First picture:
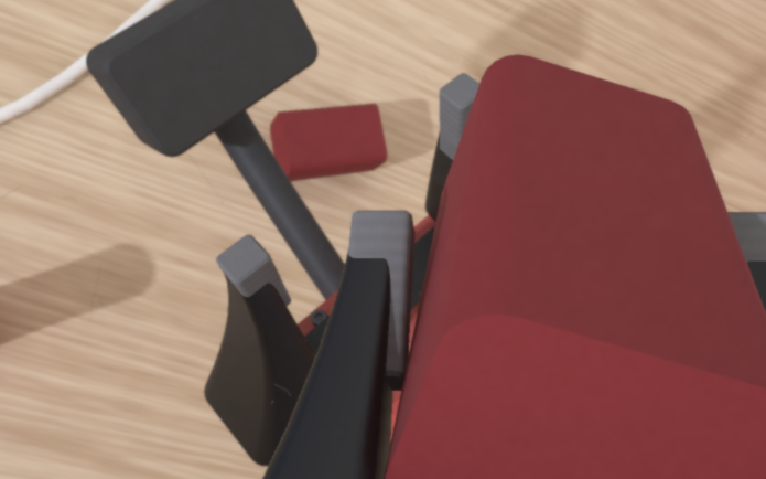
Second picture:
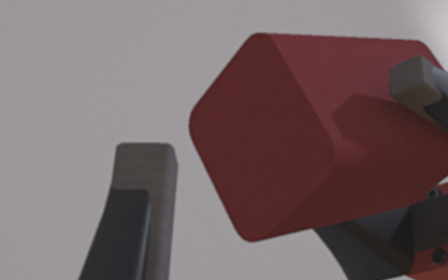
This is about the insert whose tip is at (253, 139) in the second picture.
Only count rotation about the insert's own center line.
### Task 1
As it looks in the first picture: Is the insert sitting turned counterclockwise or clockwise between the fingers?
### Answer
Clockwise
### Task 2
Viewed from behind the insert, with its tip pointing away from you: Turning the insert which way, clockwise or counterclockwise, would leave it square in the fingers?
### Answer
Counterclockwise
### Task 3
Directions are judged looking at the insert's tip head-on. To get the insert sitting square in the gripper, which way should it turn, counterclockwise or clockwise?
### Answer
Clockwise
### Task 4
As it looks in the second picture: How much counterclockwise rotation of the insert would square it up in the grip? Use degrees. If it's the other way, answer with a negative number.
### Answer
-17.0
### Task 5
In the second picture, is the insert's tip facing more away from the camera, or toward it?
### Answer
Toward
